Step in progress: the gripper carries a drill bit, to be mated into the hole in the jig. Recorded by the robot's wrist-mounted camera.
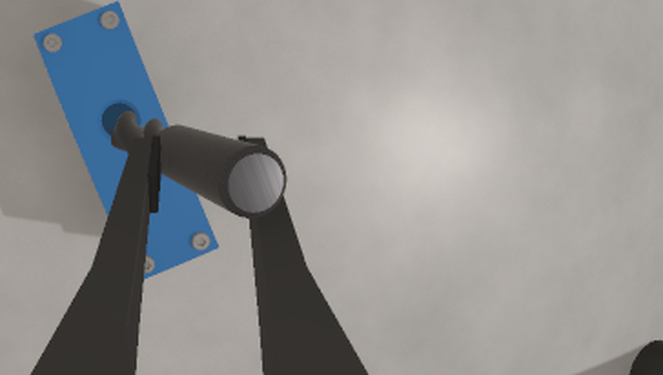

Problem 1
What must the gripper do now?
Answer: Swing the drill bit's back end 10° left, pivoting on its leading end. Then slide it straight in.

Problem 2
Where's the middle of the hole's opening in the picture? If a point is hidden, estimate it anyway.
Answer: [119, 120]

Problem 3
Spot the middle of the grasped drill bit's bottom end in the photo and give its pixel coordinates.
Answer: [123, 129]

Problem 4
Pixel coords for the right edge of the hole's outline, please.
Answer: [136, 120]

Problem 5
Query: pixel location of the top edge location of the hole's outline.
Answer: [119, 103]

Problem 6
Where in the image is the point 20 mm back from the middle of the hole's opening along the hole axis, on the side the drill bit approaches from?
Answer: [121, 125]

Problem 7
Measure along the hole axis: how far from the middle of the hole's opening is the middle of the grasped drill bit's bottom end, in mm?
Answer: Unclear when looking along the axis: roughly 17 to 41 mm. A look from the side would settle it.

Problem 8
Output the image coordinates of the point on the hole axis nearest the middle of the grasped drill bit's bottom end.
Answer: [123, 129]

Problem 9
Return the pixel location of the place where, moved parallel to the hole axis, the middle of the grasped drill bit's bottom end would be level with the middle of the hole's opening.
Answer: [119, 120]
